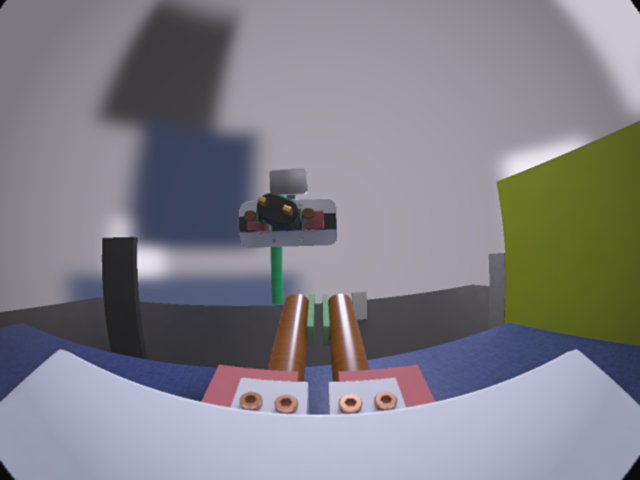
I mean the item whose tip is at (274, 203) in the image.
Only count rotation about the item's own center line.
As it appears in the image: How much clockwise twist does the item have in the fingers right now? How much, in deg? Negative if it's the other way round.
+23

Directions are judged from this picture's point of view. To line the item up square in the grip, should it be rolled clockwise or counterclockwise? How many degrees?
counterclockwise, 23°

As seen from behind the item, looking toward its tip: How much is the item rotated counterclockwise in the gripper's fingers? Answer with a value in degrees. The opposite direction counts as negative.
+23
